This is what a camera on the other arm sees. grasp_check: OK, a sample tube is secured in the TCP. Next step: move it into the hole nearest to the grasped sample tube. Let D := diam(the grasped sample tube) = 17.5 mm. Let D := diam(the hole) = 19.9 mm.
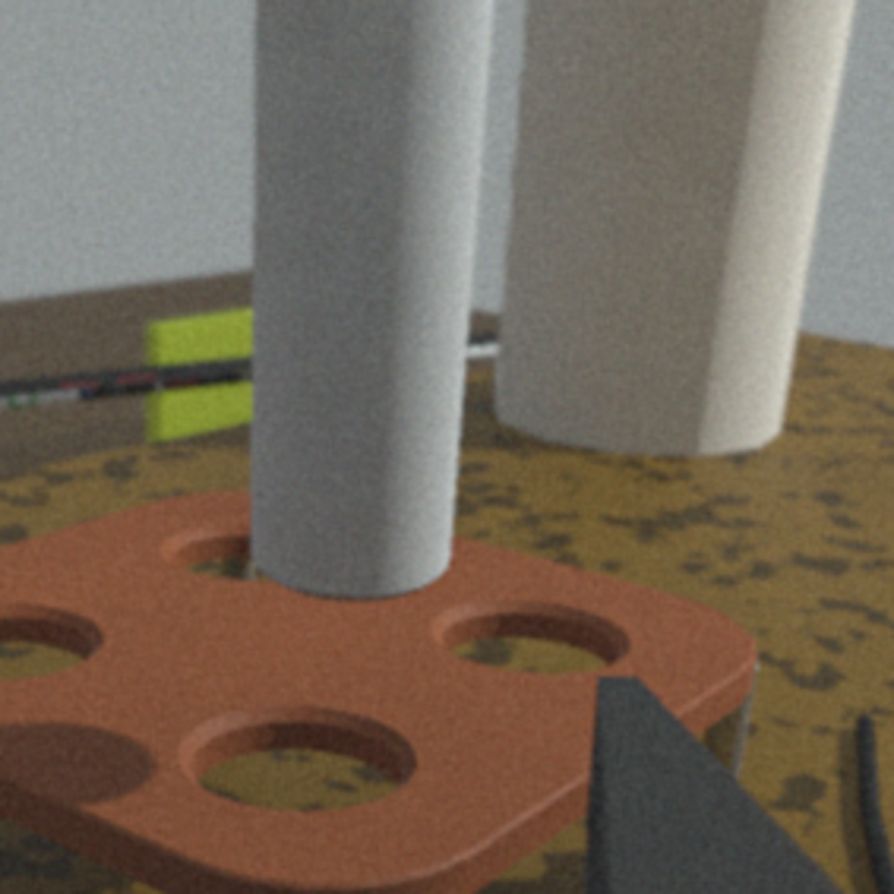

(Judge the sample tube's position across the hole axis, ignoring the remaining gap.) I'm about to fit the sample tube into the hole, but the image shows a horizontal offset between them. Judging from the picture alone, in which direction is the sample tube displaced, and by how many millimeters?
Right, 4.0 mm.

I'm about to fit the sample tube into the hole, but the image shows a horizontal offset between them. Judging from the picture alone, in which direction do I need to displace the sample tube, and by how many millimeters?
Left, 4.0 mm.

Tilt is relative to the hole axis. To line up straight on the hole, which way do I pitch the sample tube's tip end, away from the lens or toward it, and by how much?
Toward the lens, 5.9°

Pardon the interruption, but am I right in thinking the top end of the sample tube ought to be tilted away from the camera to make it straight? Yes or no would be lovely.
Yes

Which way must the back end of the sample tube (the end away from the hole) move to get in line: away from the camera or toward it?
Away from the camera
